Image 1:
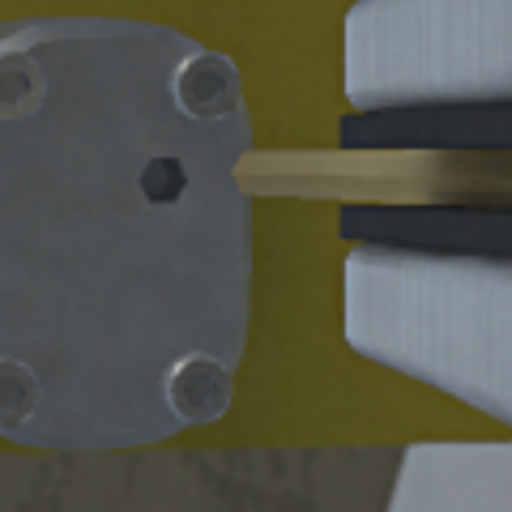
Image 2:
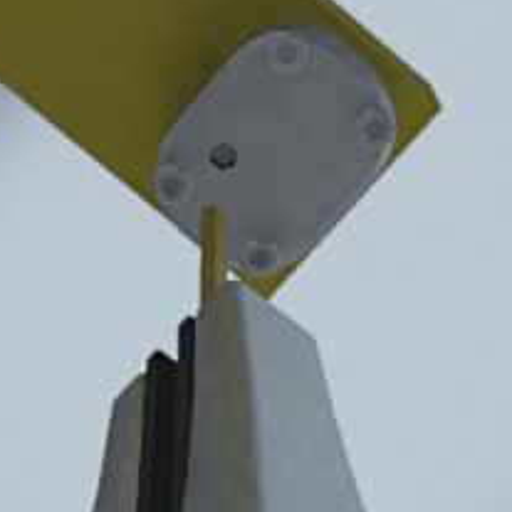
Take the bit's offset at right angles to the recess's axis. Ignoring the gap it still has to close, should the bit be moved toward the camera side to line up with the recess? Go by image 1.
No
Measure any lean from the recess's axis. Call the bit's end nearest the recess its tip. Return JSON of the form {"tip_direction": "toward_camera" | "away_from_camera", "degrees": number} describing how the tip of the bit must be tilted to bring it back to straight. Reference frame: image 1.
{"tip_direction": "toward_camera", "degrees": 9}
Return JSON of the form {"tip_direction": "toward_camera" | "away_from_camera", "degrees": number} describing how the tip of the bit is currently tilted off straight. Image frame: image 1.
{"tip_direction": "away_from_camera", "degrees": 9}
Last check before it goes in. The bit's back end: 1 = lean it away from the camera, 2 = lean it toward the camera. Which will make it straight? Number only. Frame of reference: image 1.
1
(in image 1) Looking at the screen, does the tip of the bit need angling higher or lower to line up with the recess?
Higher
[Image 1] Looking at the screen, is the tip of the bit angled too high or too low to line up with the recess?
Too low
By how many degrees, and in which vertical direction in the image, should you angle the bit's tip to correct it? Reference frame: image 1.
3° up
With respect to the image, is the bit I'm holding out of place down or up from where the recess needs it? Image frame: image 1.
up
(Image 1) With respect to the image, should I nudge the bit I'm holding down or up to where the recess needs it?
down
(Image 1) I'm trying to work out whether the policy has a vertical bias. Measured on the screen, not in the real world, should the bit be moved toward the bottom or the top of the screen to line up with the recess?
Bottom
